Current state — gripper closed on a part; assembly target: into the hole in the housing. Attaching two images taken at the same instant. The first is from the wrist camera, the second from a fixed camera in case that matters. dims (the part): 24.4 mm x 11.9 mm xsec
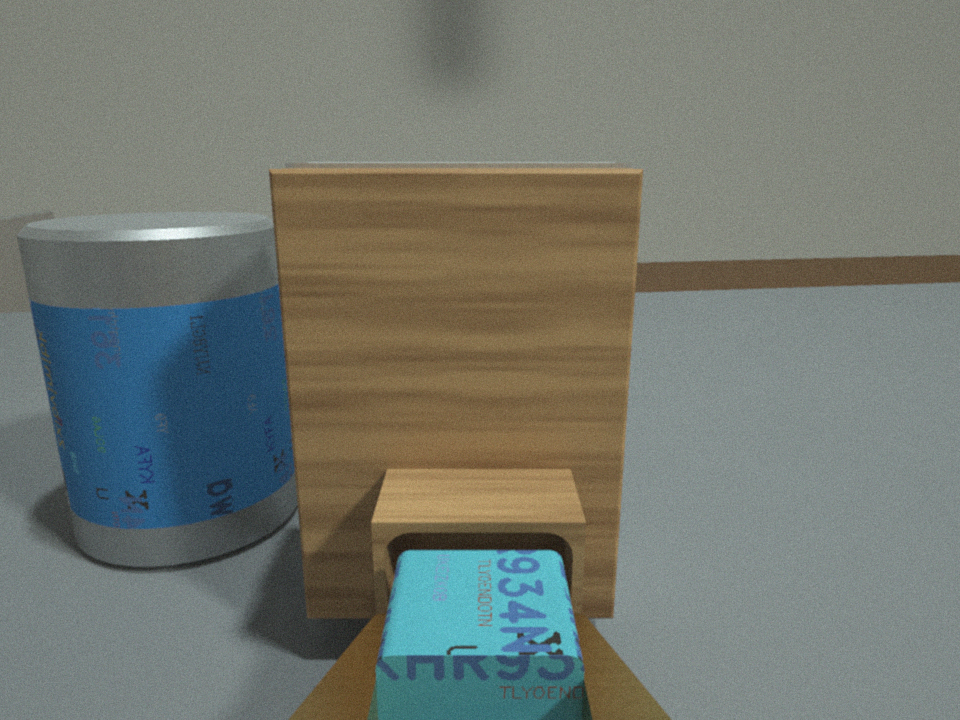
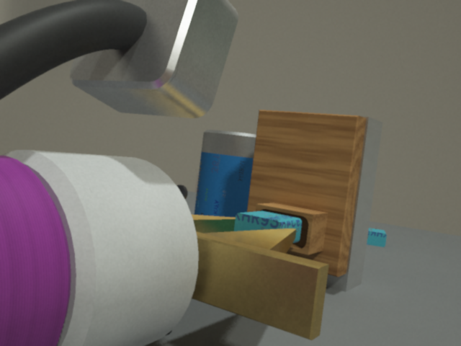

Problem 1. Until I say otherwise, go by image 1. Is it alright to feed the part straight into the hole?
Yes. It's lined up and straight, so push it straight in.

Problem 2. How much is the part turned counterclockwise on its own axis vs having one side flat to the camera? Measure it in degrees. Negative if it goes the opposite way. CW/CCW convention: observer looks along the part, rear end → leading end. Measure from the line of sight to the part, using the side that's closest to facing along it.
0
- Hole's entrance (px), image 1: (478, 579)
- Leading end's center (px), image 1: (479, 585)
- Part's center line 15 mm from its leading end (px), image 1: (479, 656)
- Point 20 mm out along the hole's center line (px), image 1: (478, 674)
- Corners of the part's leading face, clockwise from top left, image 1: (397, 550), (562, 550), (560, 619), (399, 619)
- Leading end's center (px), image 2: (278, 226)
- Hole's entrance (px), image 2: (281, 228)
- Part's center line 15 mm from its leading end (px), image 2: (263, 228)
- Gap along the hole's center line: 3.5 mm
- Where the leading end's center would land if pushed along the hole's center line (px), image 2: (282, 225)
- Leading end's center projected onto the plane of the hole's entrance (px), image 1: (479, 571)
